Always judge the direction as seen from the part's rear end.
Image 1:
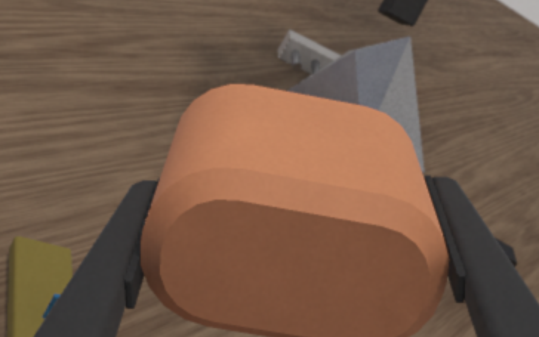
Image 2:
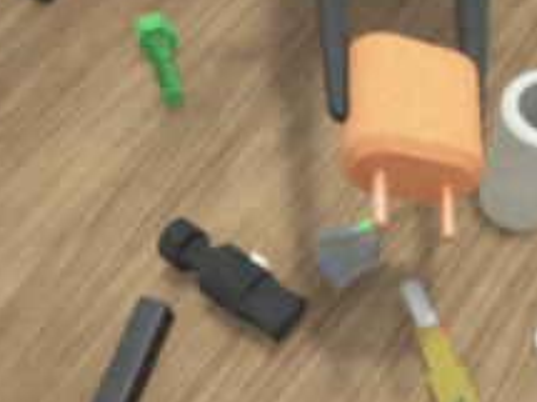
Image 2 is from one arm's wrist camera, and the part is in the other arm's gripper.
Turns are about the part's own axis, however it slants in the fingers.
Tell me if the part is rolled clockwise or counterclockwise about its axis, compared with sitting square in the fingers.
Clockwise
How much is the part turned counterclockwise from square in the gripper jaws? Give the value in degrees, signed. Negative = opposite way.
-12.0
